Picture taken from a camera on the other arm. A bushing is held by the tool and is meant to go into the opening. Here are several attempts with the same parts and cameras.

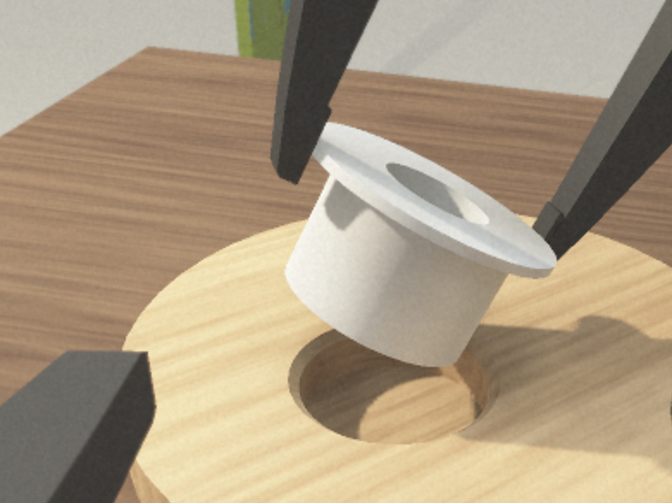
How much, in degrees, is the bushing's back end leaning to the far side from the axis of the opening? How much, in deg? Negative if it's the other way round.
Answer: 9.9
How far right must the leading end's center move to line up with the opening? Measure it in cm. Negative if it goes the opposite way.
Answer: 0.4
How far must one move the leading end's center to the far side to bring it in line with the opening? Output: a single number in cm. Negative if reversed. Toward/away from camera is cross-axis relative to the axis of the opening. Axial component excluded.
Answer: -0.5

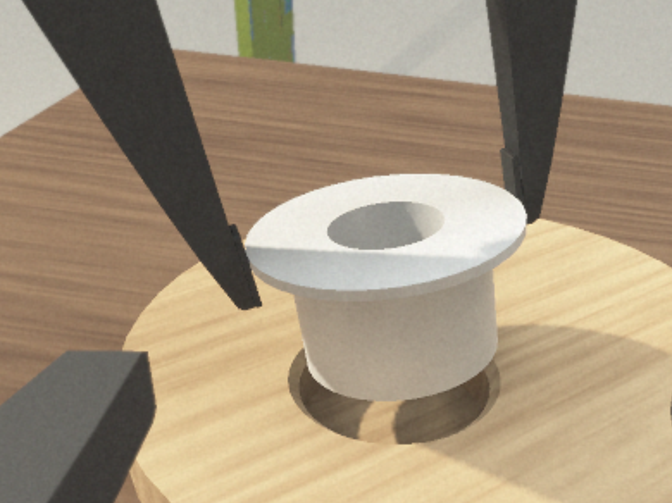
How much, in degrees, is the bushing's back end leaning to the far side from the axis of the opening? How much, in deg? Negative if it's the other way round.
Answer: 3.4
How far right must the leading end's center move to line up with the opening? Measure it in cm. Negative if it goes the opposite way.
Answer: -0.1
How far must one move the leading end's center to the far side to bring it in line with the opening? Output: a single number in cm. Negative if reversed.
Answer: -0.3

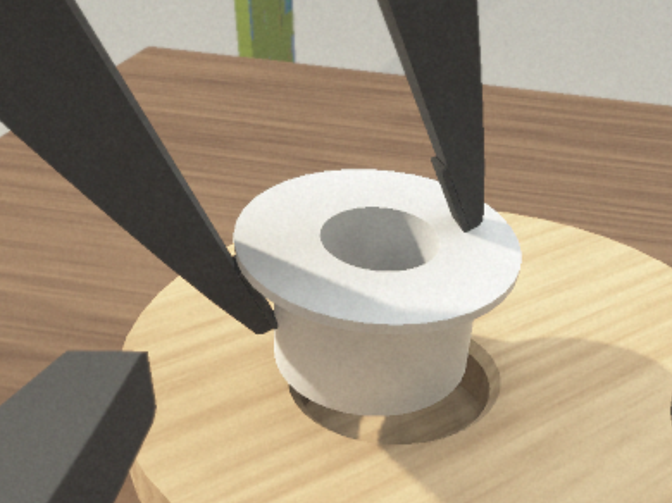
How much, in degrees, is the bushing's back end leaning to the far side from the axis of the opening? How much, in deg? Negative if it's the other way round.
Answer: -4.2
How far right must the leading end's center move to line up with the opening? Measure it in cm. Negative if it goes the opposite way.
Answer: 0.5
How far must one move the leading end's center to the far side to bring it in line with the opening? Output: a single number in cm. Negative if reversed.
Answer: -0.2

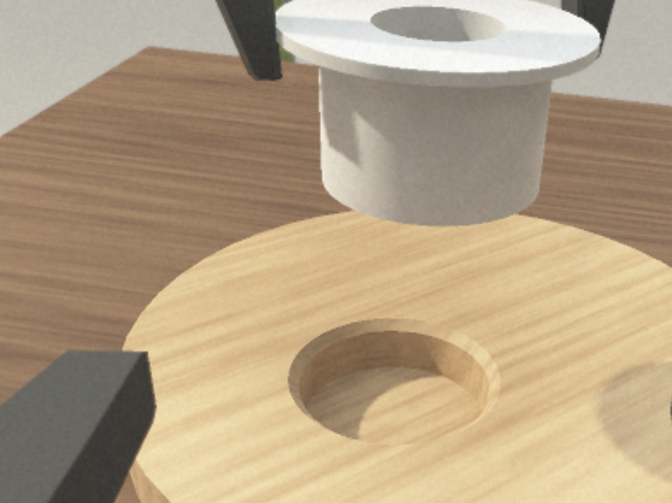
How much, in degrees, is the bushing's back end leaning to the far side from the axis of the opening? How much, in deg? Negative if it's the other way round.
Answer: 0.7
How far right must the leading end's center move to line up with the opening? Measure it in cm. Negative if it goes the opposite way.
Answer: -0.5
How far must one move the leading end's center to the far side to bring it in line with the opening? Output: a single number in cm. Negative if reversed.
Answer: -0.3

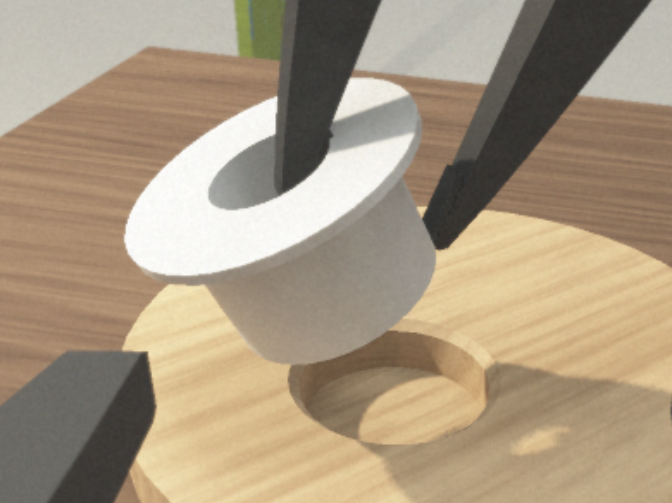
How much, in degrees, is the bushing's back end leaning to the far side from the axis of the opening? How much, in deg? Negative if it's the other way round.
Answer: -6.9
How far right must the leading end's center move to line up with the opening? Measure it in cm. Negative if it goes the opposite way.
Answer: 1.1
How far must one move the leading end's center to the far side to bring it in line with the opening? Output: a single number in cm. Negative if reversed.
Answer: 0.4

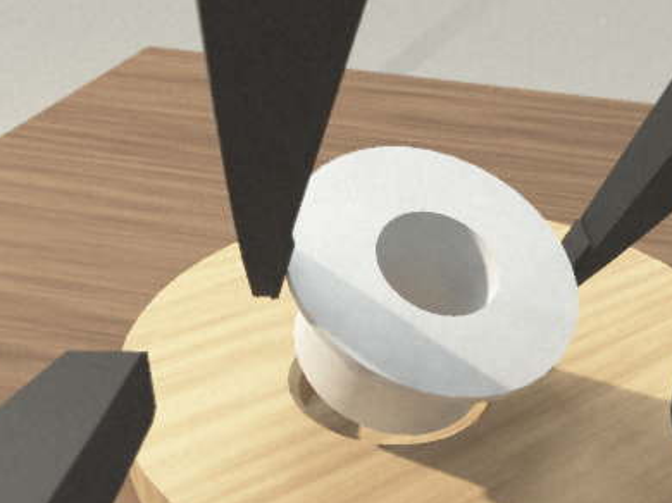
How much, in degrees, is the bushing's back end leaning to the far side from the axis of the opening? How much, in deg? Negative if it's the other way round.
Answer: -21.7
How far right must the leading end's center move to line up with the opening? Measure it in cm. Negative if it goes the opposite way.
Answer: 0.0
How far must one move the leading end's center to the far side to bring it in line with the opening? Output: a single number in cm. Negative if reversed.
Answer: 0.4

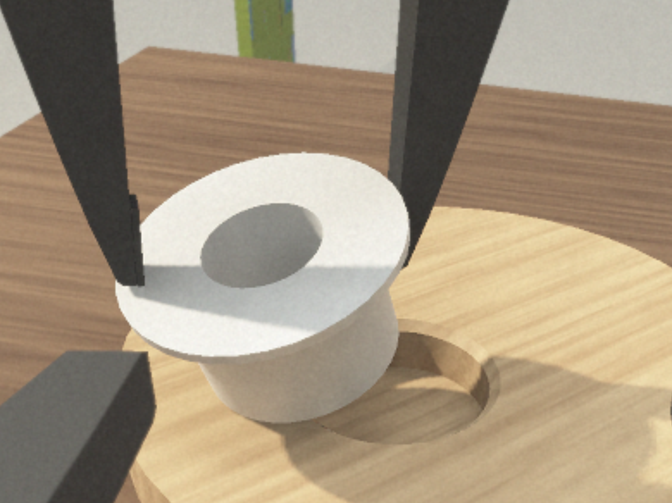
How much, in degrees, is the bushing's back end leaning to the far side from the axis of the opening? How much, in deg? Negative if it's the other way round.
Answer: -12.7
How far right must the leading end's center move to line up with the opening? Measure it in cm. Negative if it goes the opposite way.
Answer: 1.8
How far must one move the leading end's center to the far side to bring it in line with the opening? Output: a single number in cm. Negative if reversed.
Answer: -0.2

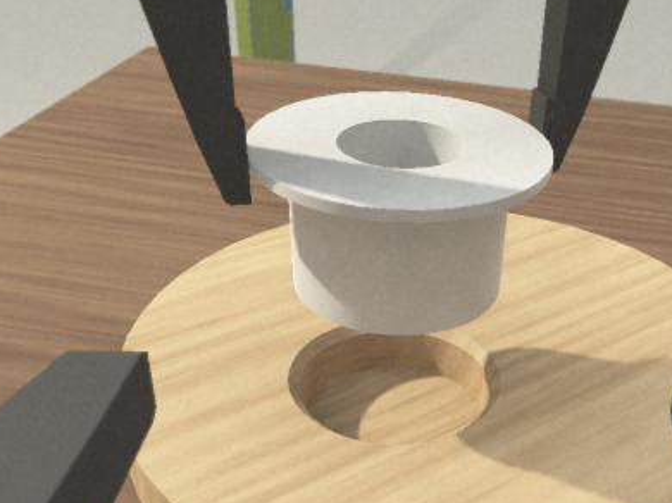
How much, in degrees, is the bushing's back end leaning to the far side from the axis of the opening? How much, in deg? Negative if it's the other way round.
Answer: 0.0
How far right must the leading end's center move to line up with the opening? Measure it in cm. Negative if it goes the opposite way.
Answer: 0.0
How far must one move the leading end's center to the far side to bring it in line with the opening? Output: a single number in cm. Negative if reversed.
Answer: 0.0
